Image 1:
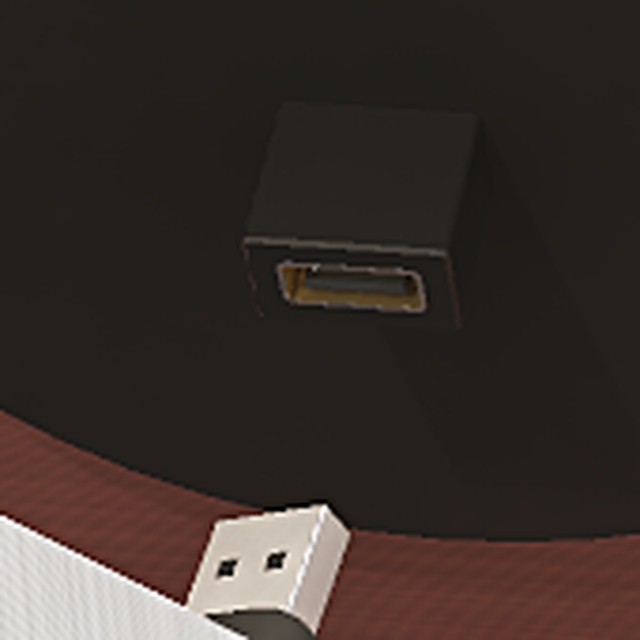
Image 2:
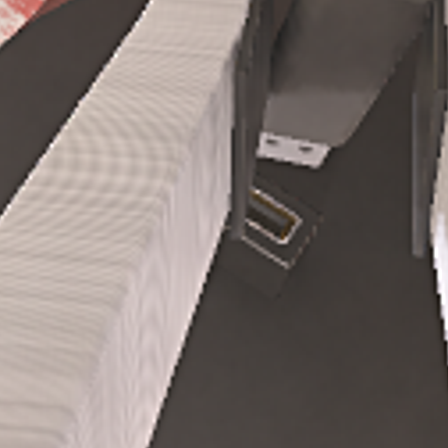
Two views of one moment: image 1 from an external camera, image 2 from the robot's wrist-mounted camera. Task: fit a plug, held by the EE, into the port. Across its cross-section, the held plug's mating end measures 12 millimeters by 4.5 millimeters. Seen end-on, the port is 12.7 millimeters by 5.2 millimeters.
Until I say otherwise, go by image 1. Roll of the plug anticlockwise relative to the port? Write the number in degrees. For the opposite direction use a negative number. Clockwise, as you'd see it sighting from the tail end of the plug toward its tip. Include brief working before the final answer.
Across its tip, its midline runs from (229,534) to (339,518)
Matched to the port, that would run from (219,517) to (349,535)
So it's rolled about 25° anticlockwise
=> 25

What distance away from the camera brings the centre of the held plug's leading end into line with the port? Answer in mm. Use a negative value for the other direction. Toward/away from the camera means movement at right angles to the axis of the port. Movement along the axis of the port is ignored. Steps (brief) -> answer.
Image 1: tip at (284,526), port at (351,287)
Image 2: tip at (282,147), port at (260,211)
Let g be the gap along the axis, d the offset away from image 1's camera, and s the offset to the right in image 1
s ≈ -0.5 mm
In image 1 it looks 21.8 mm out along the axis: 0.81 g + 0.59 d = 21.8
In image 2 it looks -0.1 mm across the axis (right is positive): 0.5 d - 0.86 s = -0.1
Solving: g = 27.7 mm, d = -1.1 mm
=> 1.1
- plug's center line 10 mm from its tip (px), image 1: (249,620)
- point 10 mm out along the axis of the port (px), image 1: (329,373)
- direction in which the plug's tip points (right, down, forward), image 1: [0.18, -0.69, 0.70]
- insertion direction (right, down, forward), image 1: [0.10, -0.70, 0.70]
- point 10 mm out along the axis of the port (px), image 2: (269,187)
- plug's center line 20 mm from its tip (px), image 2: (313,91)
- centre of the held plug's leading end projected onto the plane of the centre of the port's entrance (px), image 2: (258,216)
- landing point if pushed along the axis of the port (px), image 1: (348,279)
